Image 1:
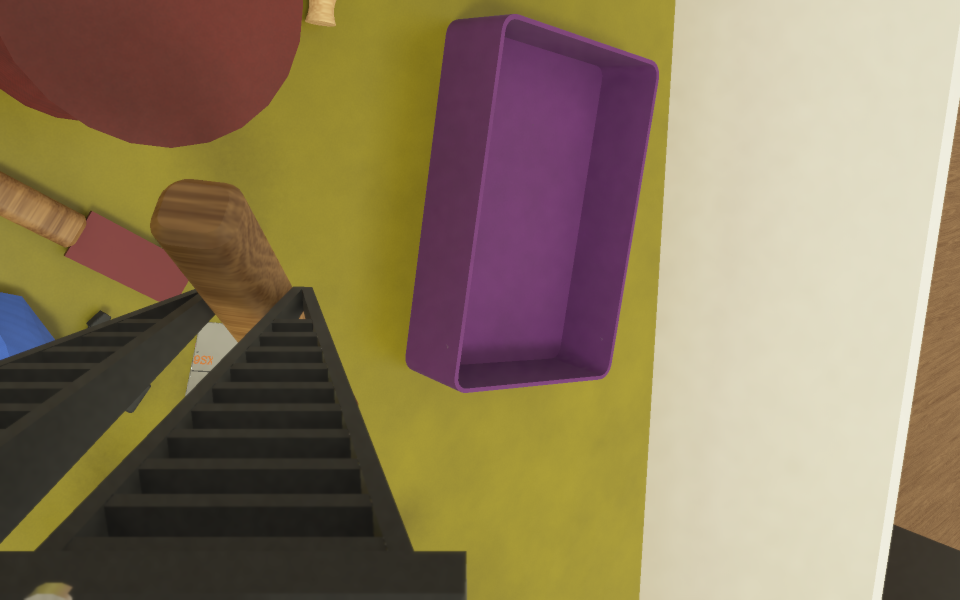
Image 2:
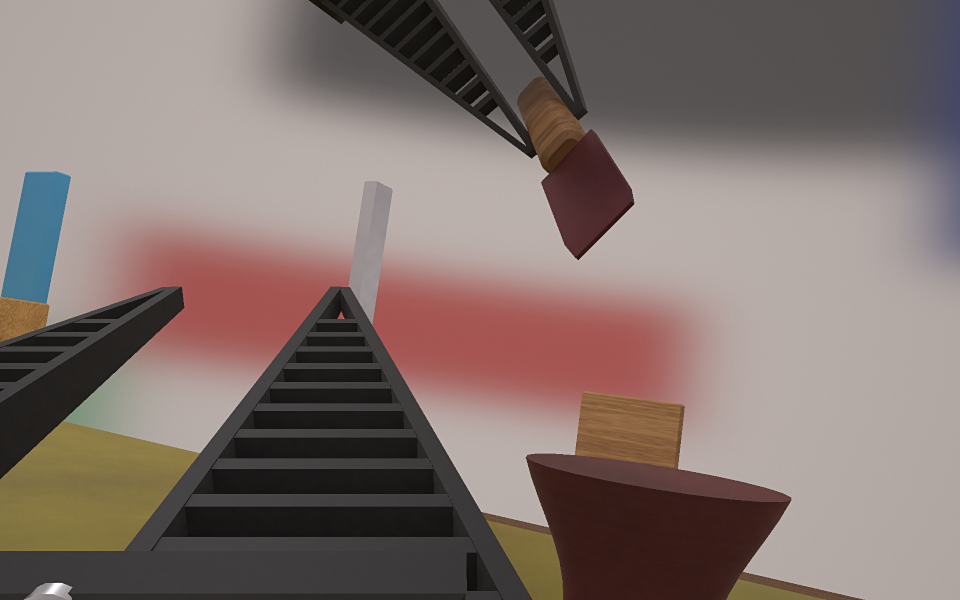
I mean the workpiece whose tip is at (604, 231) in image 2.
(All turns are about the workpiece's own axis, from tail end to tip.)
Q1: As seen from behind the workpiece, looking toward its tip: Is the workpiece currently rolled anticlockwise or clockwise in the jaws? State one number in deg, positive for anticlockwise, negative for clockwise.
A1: -8.2
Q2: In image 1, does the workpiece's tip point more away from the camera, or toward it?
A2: away
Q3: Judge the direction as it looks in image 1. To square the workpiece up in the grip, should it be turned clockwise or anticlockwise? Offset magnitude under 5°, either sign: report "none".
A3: anticlockwise
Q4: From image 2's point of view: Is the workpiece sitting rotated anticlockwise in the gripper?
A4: yes
